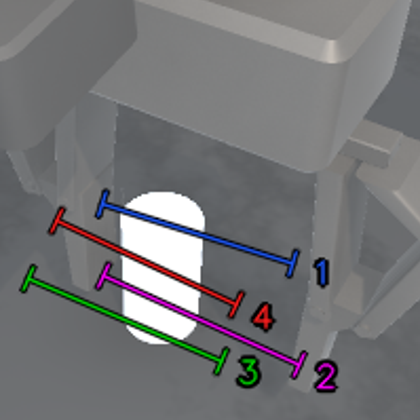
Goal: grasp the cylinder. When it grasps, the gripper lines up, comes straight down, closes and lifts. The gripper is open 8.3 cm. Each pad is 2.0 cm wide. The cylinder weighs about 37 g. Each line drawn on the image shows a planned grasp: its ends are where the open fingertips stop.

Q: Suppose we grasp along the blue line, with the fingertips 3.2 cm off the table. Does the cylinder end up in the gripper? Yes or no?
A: No
